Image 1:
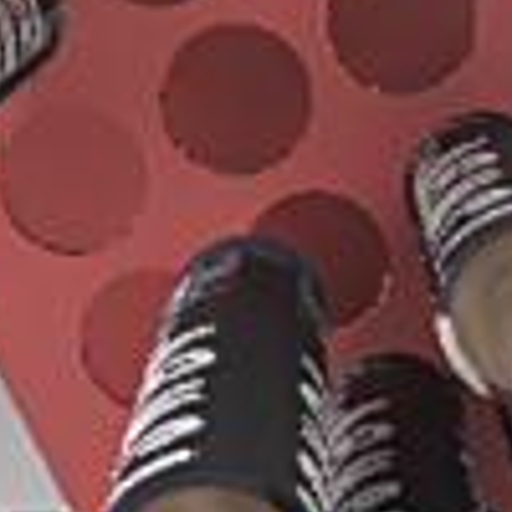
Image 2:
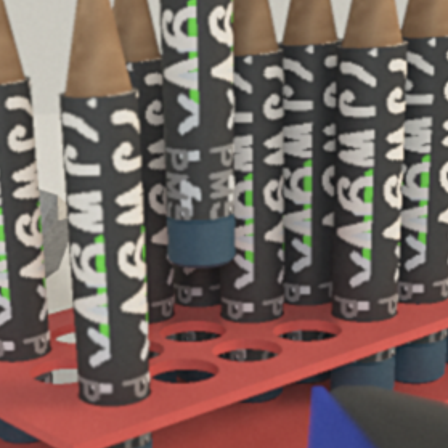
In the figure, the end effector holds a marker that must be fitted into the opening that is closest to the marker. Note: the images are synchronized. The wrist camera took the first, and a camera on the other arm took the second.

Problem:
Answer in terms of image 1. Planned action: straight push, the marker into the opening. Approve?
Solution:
No. Move the marker 6.6 mm right and 0.9 mm up in the image. Then guide it straight in.
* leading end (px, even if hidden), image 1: (248, 310)
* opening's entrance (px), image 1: (315, 265)
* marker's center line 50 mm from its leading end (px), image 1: (229, 442)
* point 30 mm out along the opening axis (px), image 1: (314, 324)
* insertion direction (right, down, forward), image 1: [0.03, -0.31, 0.95]
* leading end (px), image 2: (201, 260)
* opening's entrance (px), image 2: (193, 331)
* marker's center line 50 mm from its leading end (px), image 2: (196, 37)
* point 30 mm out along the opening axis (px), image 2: (189, 210)
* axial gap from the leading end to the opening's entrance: 19.5 mm
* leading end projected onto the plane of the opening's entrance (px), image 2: (203, 339)
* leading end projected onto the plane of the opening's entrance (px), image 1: (253, 273)
